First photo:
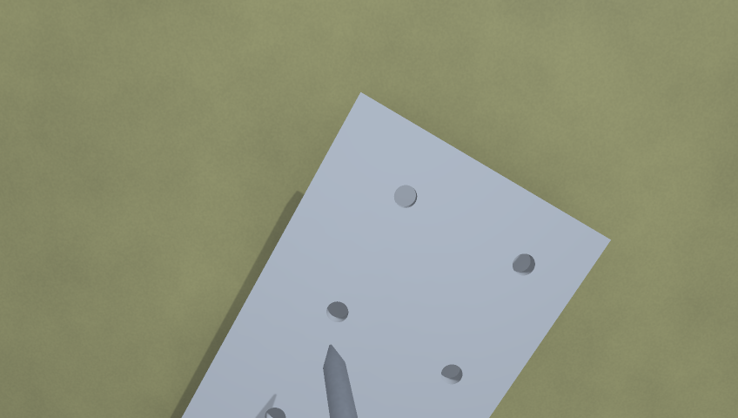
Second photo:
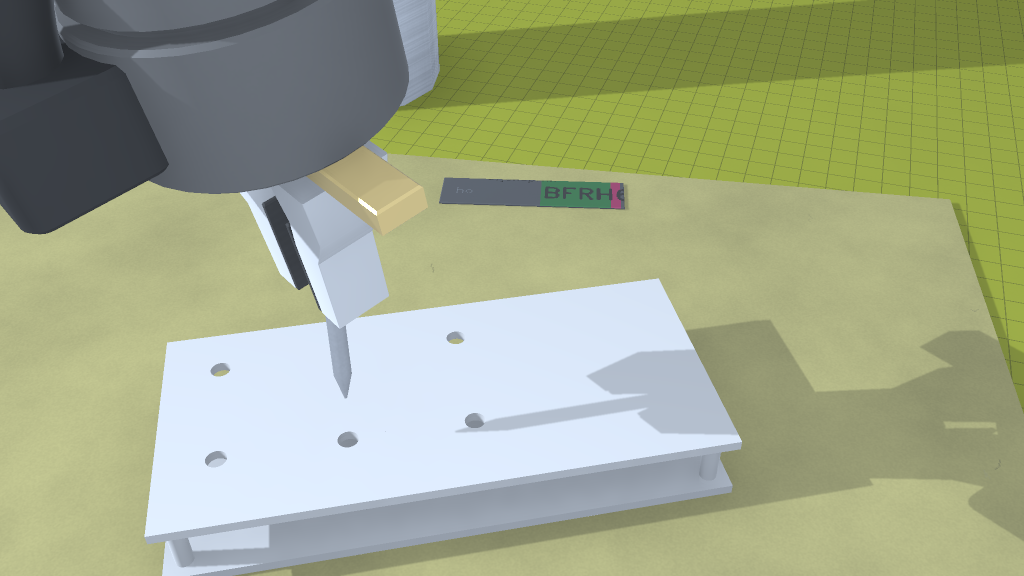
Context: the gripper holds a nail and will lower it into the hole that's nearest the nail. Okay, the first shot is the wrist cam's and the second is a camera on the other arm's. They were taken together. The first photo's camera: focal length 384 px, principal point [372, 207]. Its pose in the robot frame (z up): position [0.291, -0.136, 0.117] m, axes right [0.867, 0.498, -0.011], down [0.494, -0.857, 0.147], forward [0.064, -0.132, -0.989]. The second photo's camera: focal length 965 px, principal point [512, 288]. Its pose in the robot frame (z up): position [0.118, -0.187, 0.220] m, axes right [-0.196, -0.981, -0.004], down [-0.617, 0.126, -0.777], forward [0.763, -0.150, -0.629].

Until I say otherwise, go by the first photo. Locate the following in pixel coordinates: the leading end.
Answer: [330, 345]
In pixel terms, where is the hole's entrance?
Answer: [337, 312]
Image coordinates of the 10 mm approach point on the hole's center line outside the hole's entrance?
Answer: [333, 329]
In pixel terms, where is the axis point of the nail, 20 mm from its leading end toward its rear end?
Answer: [343, 415]
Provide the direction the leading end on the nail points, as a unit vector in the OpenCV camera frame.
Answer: [-0.21, -0.28, 0.94]
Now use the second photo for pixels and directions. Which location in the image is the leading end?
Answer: [345, 397]
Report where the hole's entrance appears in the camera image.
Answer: [348, 439]
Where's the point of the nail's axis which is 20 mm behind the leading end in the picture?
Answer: [336, 330]
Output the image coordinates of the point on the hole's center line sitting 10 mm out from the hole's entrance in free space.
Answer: [344, 414]
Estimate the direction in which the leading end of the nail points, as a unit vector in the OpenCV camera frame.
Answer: [0.05, 0.91, 0.40]
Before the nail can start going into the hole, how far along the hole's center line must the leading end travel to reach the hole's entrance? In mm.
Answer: 15.3 mm
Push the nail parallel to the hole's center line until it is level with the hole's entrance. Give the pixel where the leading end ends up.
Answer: [352, 437]
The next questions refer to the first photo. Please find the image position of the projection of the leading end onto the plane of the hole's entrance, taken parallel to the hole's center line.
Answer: [337, 316]
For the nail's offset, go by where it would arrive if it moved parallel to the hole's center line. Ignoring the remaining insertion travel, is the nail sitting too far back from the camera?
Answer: Yes.
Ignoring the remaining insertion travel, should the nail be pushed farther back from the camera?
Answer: No.
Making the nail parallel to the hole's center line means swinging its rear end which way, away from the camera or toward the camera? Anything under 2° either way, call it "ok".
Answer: Toward
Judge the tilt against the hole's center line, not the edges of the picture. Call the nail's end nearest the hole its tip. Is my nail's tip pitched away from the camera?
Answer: No.
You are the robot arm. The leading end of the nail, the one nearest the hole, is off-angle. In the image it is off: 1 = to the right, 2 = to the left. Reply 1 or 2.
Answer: 2
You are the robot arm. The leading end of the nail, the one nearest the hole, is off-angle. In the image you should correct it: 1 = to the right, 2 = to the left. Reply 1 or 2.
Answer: 1
